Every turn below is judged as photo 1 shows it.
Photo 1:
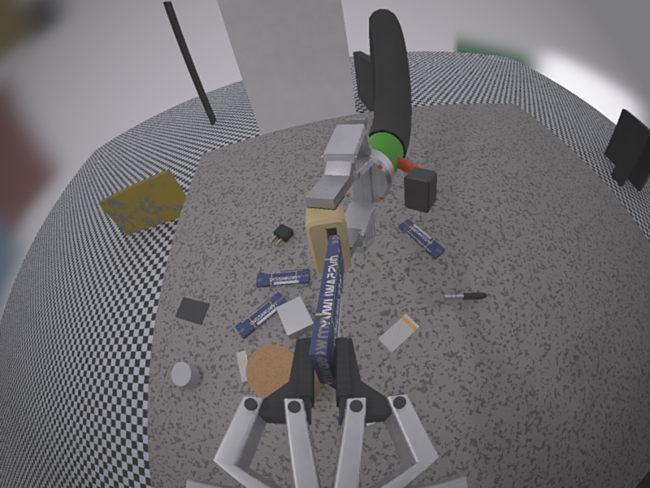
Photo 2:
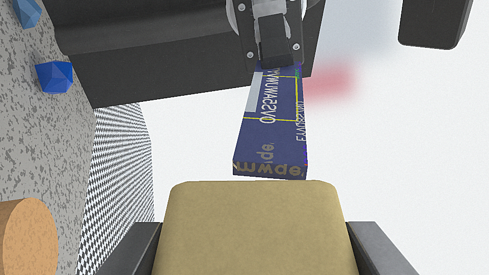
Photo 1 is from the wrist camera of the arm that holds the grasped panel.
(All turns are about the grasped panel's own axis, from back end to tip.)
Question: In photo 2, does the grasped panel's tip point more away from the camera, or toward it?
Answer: toward

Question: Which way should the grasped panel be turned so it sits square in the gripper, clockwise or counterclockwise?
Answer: clockwise
